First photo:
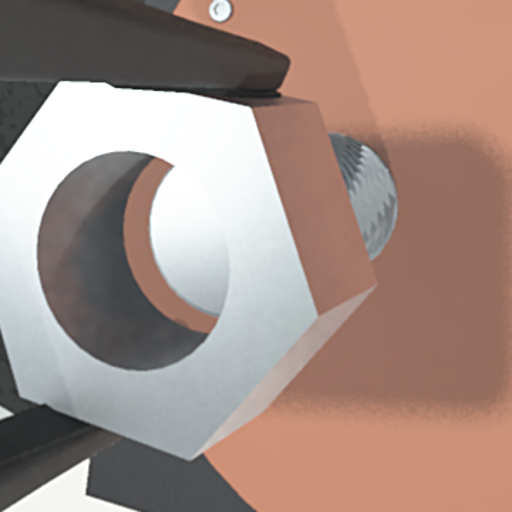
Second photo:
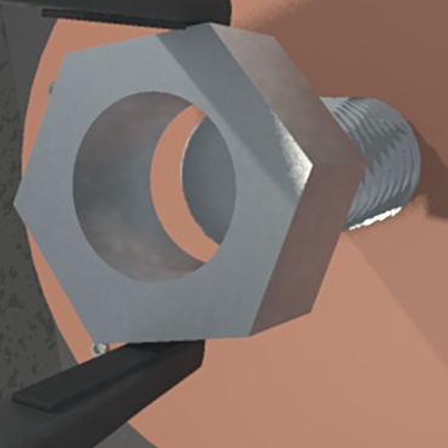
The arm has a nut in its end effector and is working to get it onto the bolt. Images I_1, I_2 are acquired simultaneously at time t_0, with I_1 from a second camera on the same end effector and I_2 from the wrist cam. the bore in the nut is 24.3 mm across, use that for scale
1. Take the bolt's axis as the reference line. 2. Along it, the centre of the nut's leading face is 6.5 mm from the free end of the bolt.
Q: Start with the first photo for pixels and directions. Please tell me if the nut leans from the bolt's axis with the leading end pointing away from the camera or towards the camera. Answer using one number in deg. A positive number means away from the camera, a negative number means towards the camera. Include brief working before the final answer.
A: If it were straight, the nut would be seen about 23° from end-on
It's seen about 27° from end-on
Its back end leans 27 - 23 = 4° away from the camera, so its leading end points towards the camera
=> -4
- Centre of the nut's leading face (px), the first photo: x=208, y=236
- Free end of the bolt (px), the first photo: x=227, y=231
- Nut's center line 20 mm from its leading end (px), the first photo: x=130, y=259
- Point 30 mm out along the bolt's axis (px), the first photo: x=126, y=259
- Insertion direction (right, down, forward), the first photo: [0.42, 0.01, 0.91]
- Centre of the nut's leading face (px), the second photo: x=222, y=180
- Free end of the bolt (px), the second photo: x=243, y=177
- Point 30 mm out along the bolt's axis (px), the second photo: x=129, y=195
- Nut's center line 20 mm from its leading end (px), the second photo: x=152, y=186
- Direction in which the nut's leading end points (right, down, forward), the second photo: [0.50, 0.08, 0.86]
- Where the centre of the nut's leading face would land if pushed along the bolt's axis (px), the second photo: x=243, y=177
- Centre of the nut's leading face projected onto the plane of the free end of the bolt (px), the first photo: x=227, y=231
